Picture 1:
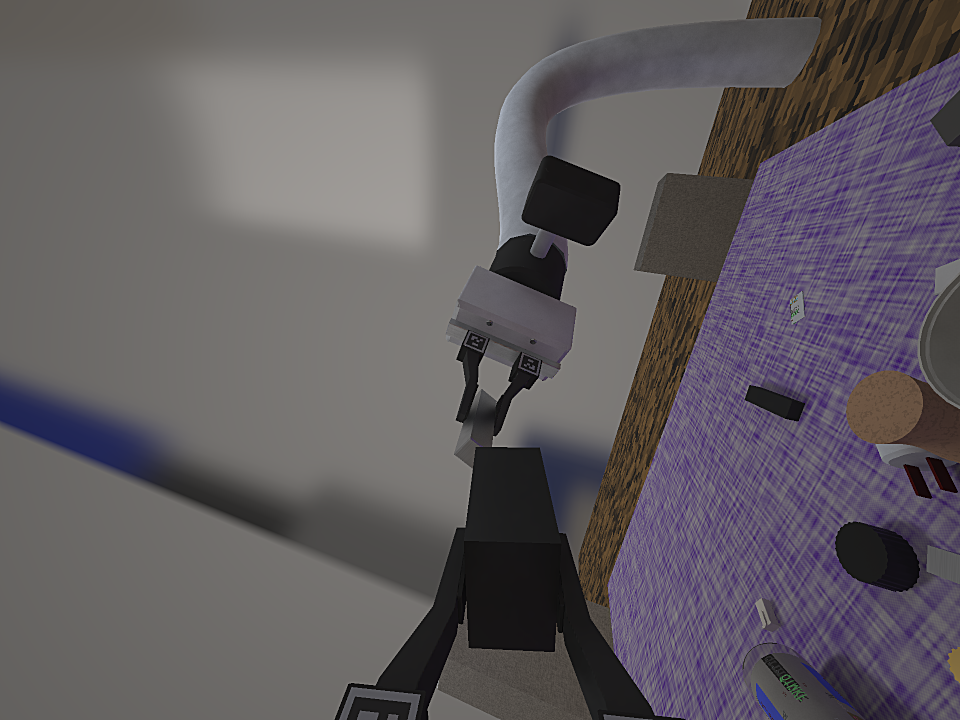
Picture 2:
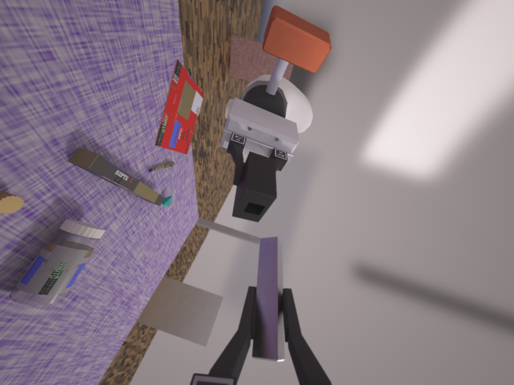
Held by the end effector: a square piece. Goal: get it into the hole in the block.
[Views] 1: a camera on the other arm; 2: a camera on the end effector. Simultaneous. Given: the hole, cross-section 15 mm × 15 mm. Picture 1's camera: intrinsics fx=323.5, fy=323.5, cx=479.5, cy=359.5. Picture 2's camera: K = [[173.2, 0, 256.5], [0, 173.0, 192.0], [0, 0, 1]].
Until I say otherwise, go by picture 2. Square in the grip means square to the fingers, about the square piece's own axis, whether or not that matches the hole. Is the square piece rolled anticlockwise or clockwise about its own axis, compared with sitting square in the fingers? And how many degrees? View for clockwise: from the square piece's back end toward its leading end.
17° anticlockwise
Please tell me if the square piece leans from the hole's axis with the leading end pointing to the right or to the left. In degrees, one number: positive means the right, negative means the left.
2
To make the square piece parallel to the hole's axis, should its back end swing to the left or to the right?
Right
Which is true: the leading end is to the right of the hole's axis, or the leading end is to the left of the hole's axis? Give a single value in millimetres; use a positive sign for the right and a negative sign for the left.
15
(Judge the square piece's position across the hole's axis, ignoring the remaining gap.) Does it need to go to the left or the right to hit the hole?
left
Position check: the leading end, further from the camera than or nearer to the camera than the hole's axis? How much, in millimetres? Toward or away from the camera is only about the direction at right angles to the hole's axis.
5 mm further
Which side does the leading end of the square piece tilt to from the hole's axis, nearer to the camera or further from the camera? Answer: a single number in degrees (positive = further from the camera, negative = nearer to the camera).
1
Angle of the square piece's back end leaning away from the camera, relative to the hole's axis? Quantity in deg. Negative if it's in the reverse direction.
-1
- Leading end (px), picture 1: (472, 454)
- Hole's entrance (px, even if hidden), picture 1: (502, 491)
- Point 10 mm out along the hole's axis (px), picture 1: (502, 477)
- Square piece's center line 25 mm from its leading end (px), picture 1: (477, 430)
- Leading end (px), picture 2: (271, 241)
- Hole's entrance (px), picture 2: (254, 209)
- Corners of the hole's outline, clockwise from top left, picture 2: (248, 202), (265, 206), (259, 215), (243, 211)
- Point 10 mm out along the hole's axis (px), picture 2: (253, 219)
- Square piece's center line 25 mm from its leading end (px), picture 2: (270, 274)
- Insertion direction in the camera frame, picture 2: [0.04, -0.76, 0.65]
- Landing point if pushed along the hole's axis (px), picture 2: (270, 212)
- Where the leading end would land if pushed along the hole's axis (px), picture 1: (467, 489)
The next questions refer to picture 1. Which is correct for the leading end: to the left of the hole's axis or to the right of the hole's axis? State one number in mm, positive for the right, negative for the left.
-15
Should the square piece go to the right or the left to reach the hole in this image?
The right
